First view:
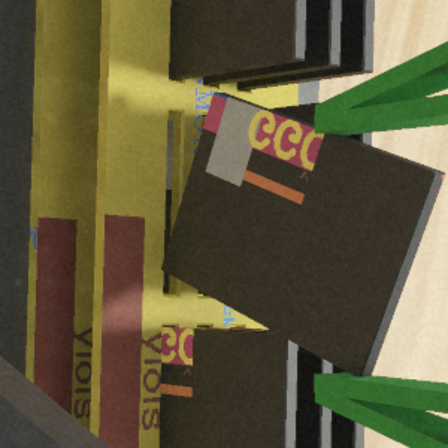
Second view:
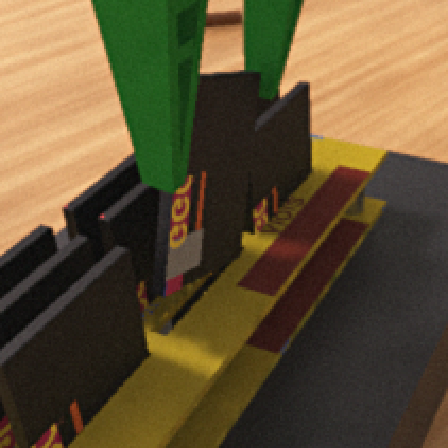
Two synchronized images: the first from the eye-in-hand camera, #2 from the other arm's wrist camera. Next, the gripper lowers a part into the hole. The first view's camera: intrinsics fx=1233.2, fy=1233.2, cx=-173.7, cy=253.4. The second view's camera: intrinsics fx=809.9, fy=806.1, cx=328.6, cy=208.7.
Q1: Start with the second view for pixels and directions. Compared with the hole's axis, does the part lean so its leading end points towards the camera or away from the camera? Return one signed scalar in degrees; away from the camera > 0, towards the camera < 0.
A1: -17.9
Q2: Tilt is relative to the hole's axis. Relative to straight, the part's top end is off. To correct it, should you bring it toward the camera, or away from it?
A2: toward
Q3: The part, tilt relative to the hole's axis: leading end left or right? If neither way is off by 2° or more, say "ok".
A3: left
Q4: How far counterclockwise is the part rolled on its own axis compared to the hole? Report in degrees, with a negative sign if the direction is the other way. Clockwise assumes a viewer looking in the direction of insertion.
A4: 2.1
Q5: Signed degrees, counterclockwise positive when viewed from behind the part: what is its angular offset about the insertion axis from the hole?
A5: +2.1
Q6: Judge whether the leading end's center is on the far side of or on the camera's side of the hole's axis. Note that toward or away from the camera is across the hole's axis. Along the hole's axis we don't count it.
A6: camera's side
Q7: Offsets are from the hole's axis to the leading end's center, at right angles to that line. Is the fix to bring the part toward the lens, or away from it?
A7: Away from the lens, 2.9 mm.
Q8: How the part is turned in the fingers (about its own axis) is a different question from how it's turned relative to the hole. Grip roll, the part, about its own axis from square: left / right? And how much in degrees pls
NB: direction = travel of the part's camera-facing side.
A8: left, 0.1°
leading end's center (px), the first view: (191, 182)
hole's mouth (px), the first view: (173, 202)
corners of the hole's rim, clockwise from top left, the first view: (169, 109), (183, 111), (178, 295), (164, 295)
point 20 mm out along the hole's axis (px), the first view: (301, 197)
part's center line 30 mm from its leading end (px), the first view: (386, 271)
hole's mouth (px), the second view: (201, 285)
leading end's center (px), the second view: (199, 275)
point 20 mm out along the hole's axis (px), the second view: (187, 182)
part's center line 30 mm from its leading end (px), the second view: (218, 86)
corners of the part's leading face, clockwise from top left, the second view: (151, 294), (229, 255), (240, 258), (164, 298)
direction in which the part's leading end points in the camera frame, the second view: [-0.13, 0.96, 0.24]
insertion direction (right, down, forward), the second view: [0.01, 0.83, 0.56]
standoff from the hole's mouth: 4.5 mm
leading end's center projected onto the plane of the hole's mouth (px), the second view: (202, 296)
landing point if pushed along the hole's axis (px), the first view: (165, 184)
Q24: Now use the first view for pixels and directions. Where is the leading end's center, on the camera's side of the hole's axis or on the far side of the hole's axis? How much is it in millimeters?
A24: camera's side, 1.4 mm
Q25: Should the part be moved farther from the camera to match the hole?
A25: Yes
